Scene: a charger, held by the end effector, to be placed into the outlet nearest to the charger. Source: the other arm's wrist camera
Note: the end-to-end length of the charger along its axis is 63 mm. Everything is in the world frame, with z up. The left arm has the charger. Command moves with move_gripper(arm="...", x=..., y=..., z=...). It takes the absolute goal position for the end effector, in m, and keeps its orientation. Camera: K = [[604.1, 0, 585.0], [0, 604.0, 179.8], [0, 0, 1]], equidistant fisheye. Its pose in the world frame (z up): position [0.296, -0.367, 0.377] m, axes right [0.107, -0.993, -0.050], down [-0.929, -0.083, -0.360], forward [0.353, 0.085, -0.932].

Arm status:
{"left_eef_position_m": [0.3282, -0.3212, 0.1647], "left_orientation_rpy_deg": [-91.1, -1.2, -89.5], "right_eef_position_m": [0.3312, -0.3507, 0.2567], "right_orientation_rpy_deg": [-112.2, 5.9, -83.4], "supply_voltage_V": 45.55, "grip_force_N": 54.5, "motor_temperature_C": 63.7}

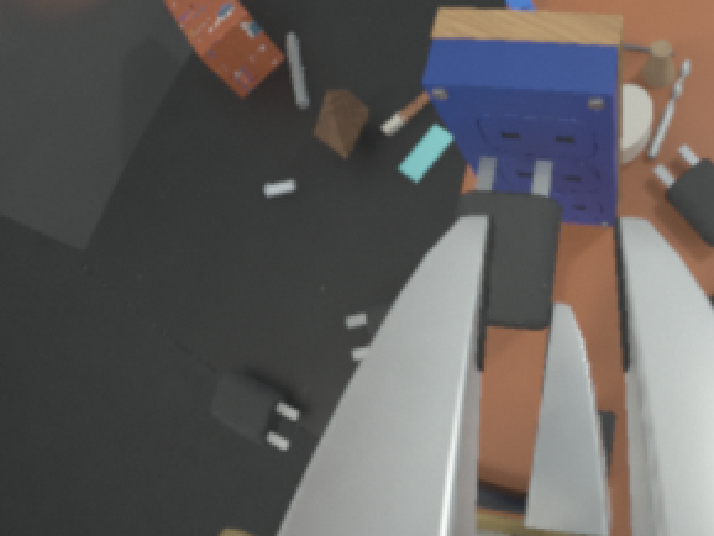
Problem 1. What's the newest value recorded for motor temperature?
63.7 C

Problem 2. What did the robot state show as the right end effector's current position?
[0.3312, -0.3507, 0.2567]
